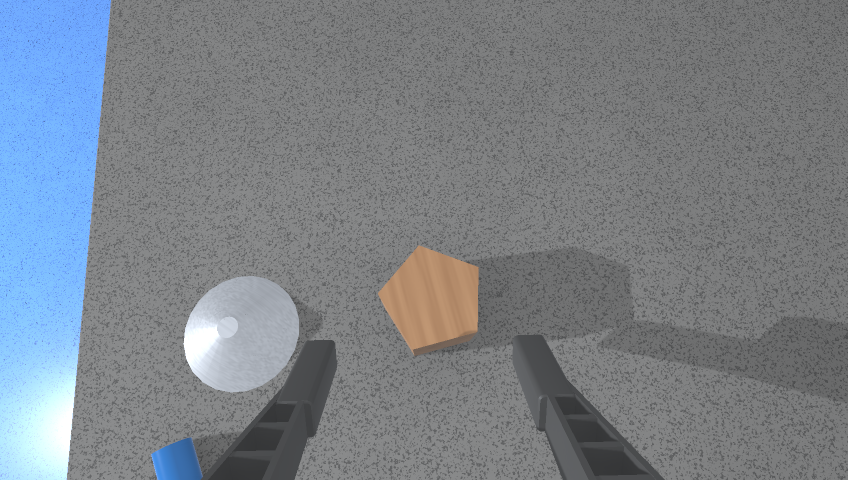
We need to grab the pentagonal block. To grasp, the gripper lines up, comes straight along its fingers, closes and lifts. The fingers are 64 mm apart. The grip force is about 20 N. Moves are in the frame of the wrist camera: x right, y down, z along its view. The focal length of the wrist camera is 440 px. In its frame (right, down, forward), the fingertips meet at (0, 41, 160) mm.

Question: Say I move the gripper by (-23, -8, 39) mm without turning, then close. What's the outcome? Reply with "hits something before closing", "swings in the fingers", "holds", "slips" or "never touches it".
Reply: hits something before closing

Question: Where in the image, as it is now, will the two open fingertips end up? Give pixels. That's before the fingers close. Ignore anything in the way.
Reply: (303, 313) and (444, 310)

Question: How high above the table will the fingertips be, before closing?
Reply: 25 mm

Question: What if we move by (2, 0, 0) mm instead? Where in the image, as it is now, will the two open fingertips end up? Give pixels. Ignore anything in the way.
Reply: (341, 354) and (517, 350)

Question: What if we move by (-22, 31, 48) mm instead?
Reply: (308, 394) and (444, 391)

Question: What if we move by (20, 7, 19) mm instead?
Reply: (394, 358) and (550, 354)

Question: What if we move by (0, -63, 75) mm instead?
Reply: (364, 199) and (484, 196)

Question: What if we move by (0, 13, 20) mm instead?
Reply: (346, 373) and (502, 369)

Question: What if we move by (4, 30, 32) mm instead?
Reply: (360, 404) and (507, 401)

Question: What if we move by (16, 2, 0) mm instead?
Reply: (379, 358) and (555, 354)
